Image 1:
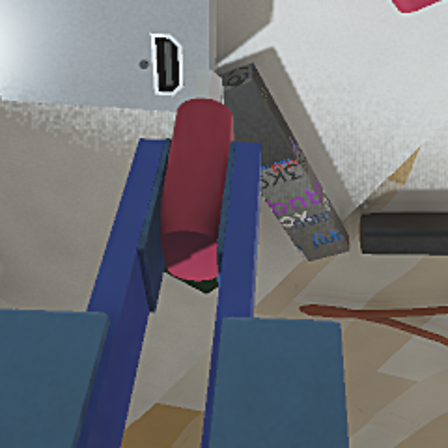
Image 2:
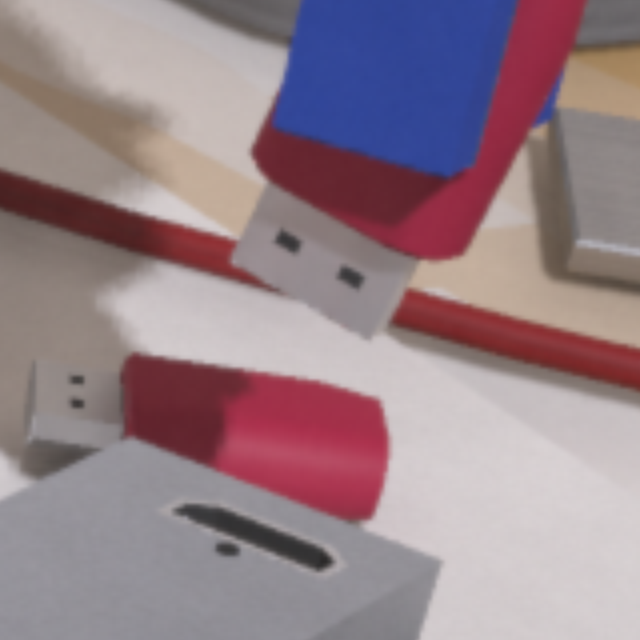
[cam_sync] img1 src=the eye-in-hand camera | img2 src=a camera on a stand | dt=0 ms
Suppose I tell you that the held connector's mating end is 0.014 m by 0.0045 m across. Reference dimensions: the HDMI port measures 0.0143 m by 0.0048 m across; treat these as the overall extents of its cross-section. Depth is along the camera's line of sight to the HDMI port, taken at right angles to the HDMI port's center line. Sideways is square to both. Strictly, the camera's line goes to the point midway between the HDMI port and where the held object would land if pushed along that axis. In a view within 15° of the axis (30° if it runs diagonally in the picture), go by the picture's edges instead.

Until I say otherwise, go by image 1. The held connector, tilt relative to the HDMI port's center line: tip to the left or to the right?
left
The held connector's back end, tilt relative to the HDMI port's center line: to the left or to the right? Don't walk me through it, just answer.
right
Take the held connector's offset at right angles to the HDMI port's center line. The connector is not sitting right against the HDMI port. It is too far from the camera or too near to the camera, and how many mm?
Too near to the camera, by 7.7 mm.
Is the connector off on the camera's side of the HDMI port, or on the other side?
the camera's side
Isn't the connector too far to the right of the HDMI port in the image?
Yes
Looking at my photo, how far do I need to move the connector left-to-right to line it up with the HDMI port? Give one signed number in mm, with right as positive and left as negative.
-9.8 mm
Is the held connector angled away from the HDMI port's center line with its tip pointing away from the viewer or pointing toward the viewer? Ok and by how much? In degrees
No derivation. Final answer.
toward, 11°
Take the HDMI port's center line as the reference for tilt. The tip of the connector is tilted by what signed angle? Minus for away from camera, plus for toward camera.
+11°
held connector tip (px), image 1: (211, 95)
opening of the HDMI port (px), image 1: (167, 66)
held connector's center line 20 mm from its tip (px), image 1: (200, 182)
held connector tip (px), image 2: (309, 296)
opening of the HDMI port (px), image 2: (257, 534)
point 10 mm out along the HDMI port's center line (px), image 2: (287, 426)
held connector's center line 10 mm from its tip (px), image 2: (360, 193)
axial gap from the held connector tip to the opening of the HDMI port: 17.0 mm
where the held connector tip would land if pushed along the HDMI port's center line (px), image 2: (259, 477)
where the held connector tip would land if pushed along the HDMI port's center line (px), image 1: (218, 46)
